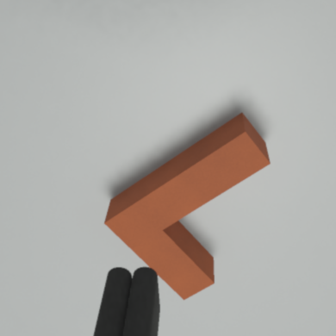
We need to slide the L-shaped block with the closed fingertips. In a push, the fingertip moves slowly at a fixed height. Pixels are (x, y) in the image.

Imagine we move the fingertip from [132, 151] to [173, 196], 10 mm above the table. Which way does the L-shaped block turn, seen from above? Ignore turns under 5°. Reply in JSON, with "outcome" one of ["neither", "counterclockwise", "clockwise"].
{"outcome": "neither"}
